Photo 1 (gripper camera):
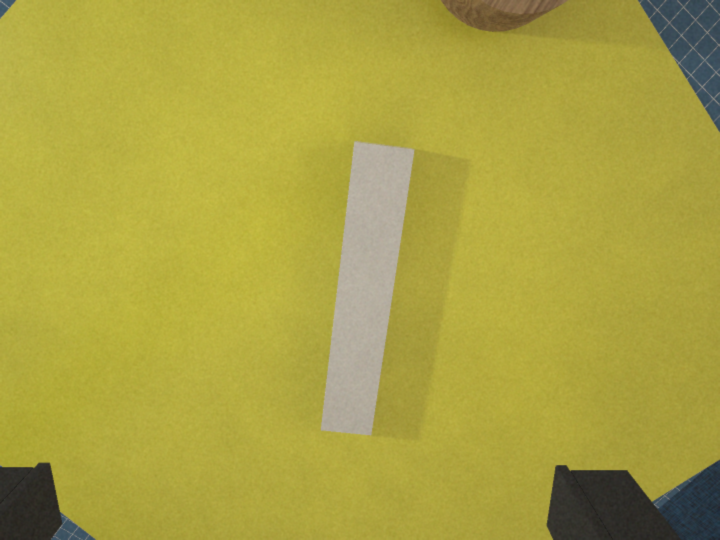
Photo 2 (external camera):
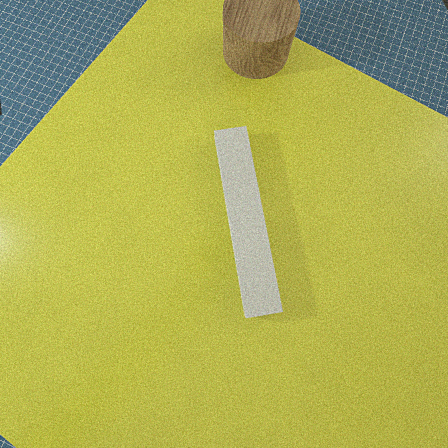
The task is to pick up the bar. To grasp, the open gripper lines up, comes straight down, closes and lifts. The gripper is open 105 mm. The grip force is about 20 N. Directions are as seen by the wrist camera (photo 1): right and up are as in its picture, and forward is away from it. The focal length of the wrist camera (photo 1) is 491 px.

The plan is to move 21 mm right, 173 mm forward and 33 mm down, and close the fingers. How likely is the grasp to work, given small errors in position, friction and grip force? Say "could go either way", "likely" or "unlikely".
likely
